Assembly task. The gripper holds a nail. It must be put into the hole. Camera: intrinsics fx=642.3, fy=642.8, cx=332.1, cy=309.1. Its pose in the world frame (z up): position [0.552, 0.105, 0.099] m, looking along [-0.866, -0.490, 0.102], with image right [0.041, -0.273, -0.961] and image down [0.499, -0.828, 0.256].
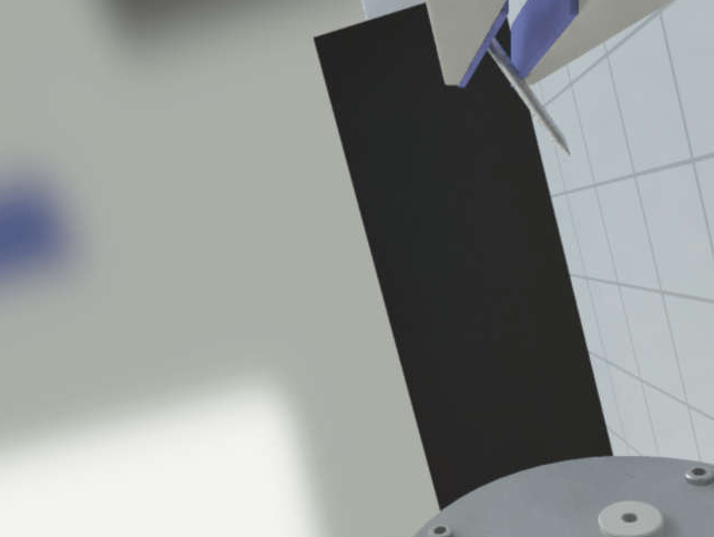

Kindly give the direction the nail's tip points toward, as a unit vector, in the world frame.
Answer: [0.51, -0.80, -0.32]
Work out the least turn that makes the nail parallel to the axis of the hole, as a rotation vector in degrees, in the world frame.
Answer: [-18, -5, -16]
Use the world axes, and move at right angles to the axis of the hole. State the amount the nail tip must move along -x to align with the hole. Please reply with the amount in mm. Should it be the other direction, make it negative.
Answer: -2.0
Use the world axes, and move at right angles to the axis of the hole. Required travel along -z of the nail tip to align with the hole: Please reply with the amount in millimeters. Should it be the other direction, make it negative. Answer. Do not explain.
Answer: -2.3
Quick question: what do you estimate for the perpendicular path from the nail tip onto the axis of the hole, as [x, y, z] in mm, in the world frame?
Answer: [2.0, 0.6, 2.3]
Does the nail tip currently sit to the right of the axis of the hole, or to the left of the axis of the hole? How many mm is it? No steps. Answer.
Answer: right, 1.6 mm
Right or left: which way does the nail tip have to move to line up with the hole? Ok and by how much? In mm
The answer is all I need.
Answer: left, 1.6 mm
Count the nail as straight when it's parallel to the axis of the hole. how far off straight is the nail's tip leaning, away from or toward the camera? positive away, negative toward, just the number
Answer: -11°
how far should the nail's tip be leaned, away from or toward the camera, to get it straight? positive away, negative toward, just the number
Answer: +11°
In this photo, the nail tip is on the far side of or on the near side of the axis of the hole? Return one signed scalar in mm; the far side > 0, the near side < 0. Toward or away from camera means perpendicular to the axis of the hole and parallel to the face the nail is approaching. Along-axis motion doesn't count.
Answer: 2.7
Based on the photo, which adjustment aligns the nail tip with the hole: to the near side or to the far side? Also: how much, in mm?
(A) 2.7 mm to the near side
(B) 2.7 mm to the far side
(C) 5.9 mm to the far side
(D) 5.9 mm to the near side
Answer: A
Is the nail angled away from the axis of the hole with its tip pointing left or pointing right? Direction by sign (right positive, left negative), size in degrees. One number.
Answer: 23
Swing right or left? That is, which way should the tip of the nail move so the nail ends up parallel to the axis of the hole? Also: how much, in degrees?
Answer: left, 23°
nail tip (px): [569, 155]
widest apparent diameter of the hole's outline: 16 px
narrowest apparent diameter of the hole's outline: 9 px
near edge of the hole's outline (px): [630, 521]
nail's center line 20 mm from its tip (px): [510, 71]
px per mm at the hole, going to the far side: 2.8
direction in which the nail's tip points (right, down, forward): [0.55, 0.83, -0.08]
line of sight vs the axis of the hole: 55°
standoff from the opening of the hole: 79.8 mm
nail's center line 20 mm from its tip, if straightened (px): [549, 48]
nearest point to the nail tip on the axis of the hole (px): [561, 158]
